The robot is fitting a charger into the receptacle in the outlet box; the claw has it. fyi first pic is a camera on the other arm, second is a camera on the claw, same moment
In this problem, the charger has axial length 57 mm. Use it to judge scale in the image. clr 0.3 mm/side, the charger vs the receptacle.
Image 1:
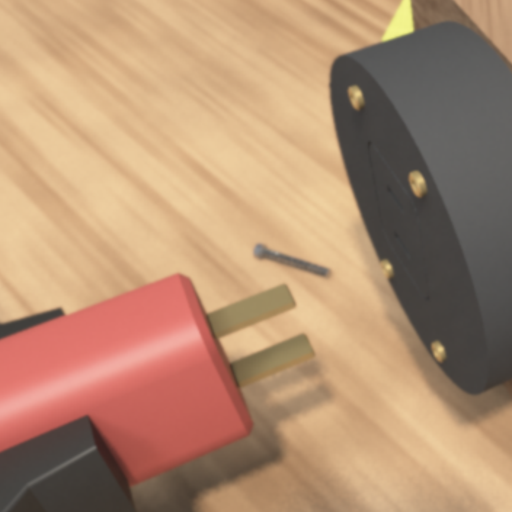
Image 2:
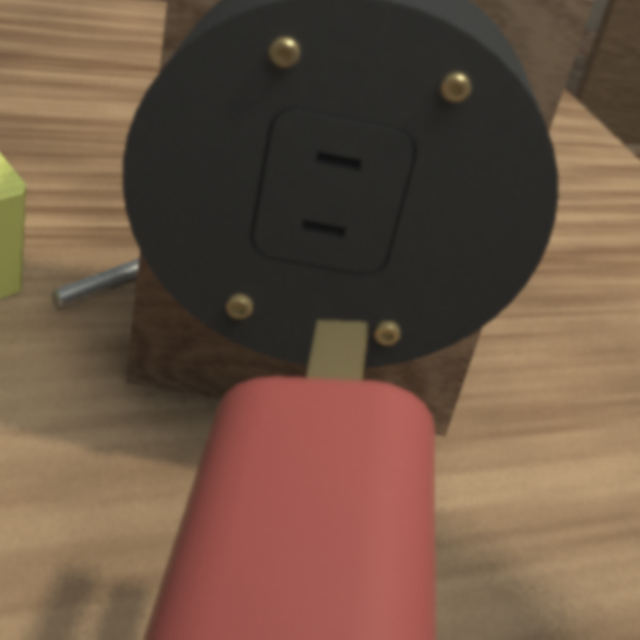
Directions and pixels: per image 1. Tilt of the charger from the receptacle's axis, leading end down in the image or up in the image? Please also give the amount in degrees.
0.4° down
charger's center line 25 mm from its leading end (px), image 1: (170, 373)
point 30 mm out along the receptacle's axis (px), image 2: (309, 337)
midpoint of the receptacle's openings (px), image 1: (398, 223)
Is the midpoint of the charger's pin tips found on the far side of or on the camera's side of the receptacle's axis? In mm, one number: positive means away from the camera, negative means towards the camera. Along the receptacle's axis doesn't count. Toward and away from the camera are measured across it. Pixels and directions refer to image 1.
3.2
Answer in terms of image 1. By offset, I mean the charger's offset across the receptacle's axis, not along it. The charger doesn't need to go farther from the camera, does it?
No, it doesn't.
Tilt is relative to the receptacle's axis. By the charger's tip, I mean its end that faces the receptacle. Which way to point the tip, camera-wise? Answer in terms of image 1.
Away from the camera.
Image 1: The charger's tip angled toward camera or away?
toward
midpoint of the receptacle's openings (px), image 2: (331, 196)
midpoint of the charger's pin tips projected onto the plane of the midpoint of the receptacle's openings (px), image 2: (353, 248)
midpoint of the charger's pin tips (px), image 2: (343, 361)
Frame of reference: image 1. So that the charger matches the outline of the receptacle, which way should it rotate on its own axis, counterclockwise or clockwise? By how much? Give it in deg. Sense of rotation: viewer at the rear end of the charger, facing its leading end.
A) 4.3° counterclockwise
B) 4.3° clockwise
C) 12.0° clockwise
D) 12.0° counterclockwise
C
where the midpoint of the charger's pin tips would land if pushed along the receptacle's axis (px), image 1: (415, 272)
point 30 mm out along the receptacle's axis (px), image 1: (248, 282)
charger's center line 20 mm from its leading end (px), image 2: (323, 508)
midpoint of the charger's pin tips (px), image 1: (301, 319)
